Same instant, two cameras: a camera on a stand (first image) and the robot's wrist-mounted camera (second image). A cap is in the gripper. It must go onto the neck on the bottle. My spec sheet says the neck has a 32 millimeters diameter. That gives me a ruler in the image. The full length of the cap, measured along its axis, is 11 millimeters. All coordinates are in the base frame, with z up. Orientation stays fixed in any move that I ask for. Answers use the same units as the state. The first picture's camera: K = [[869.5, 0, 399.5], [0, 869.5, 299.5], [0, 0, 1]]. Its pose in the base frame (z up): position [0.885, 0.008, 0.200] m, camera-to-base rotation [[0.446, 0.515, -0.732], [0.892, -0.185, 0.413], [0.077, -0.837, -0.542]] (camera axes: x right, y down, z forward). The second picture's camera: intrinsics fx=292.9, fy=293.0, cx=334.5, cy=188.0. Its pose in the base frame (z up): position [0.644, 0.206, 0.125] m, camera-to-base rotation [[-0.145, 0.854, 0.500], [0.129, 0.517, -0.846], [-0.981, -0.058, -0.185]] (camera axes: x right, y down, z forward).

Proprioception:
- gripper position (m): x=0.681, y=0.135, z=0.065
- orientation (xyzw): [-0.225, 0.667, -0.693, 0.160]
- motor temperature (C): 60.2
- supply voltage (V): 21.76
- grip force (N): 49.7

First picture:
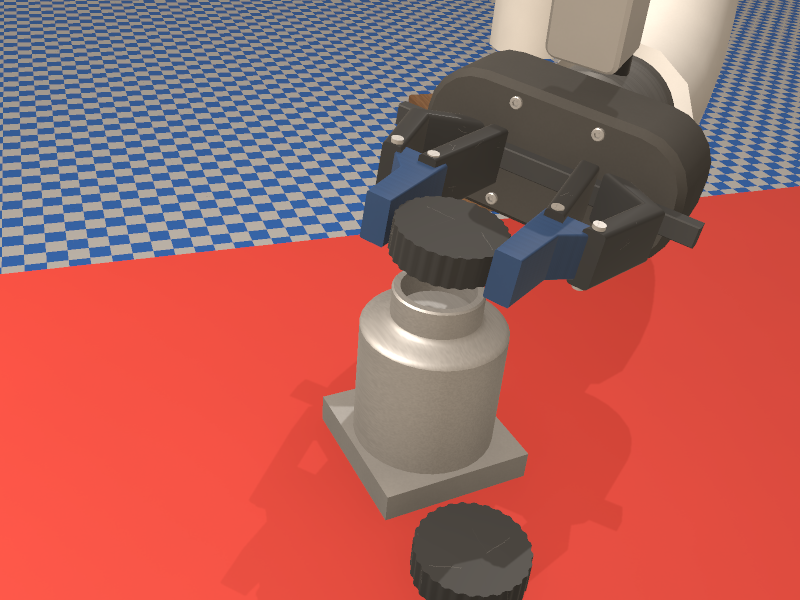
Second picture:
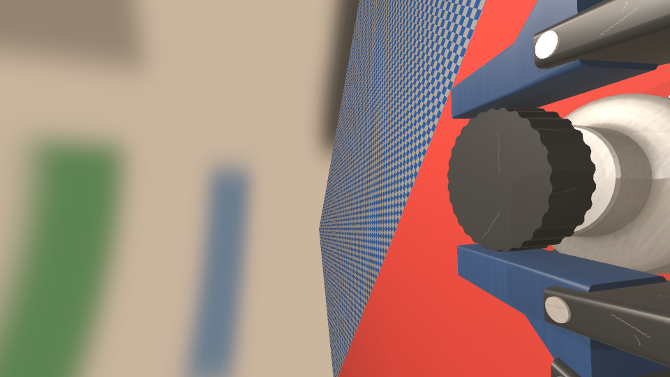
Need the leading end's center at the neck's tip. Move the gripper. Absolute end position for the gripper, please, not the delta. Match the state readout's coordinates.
x=0.681, y=0.134, z=0.053
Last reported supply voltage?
21.76 V
